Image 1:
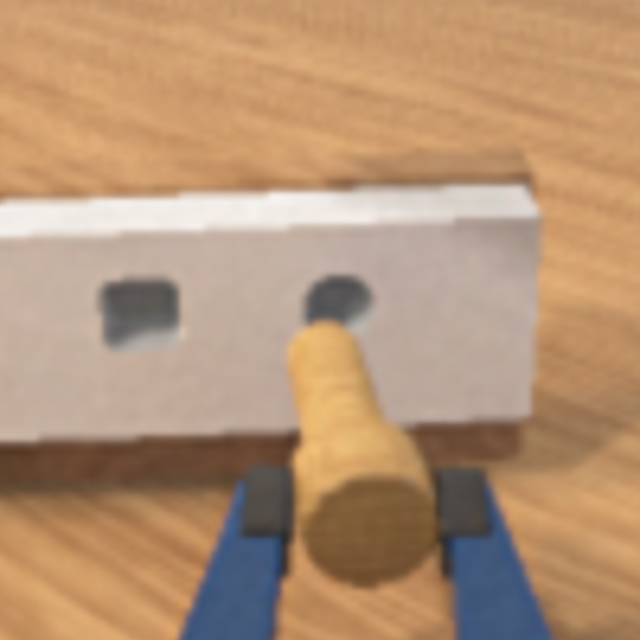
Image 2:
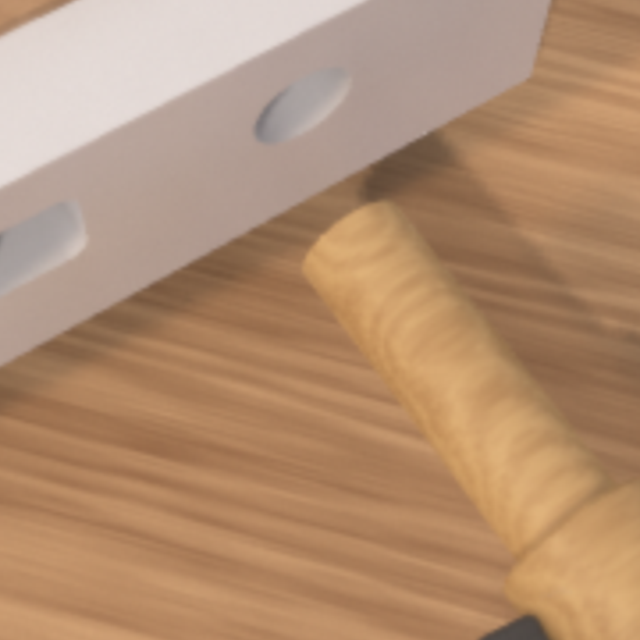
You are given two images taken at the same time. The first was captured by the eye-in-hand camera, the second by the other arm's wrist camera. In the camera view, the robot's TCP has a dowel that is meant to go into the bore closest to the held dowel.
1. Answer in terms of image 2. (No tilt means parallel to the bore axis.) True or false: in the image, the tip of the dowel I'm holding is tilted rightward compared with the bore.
False

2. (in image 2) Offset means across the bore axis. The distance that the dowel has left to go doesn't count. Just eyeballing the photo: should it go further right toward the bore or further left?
It should go further right.

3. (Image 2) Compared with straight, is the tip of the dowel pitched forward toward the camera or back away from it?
The tip is pitched back away from the camera.

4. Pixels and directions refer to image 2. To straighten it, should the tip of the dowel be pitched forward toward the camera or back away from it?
The tip should be pitched forward toward the camera.
